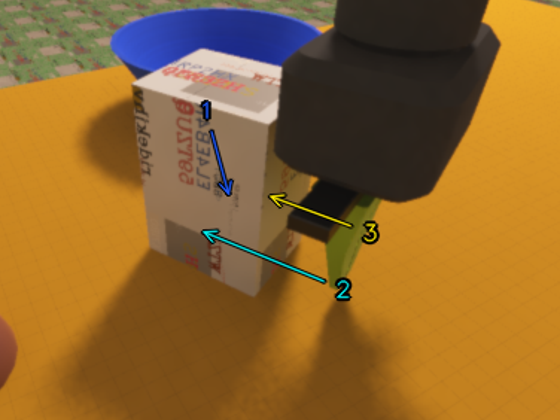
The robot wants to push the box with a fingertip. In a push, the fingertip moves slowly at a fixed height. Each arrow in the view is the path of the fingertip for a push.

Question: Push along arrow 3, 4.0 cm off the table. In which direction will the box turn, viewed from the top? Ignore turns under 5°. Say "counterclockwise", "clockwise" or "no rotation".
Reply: no rotation

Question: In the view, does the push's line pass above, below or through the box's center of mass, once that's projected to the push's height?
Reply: Through it
